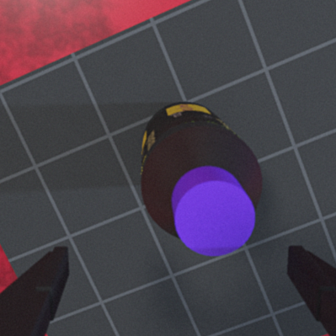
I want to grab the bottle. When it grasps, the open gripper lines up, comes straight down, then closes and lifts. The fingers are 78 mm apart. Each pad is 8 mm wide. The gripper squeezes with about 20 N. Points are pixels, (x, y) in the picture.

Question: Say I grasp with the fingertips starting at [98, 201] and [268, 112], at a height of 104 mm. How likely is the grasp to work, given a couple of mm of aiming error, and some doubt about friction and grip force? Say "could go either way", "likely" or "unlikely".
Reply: unlikely
